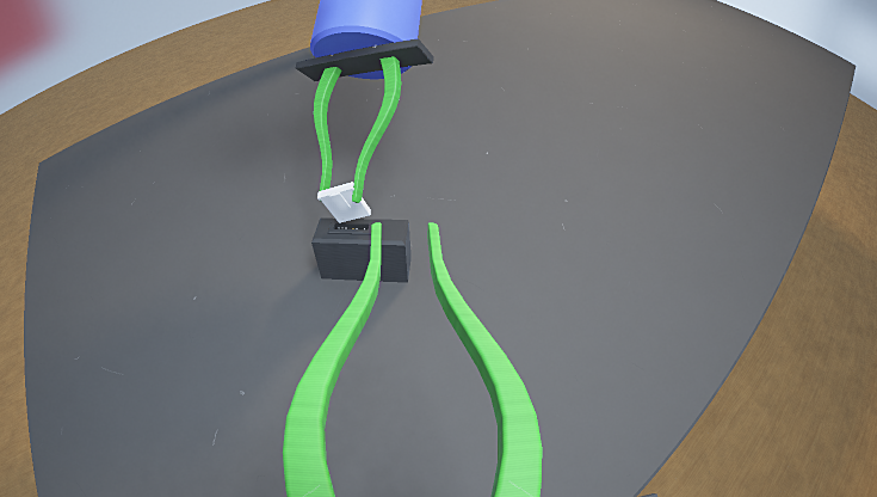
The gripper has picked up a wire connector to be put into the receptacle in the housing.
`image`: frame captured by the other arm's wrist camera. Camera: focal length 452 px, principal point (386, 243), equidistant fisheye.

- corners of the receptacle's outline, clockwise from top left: (334, 223), (369, 224), (367, 229), (333, 229)
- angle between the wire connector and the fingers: 66°
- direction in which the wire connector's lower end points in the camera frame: [0.39, 0.54, 0.74]
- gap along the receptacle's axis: 4.9 mm
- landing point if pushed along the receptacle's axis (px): (355, 222)
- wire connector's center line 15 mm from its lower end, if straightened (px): (351, 198)
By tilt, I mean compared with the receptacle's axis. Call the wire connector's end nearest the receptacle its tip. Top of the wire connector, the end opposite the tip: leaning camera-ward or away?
Camera-ward
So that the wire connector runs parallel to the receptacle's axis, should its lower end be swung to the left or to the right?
left
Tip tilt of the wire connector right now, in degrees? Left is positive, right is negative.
-20°
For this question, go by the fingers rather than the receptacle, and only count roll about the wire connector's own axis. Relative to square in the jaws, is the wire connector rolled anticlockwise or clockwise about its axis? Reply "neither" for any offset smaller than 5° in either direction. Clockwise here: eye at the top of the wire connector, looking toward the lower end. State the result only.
anticlockwise
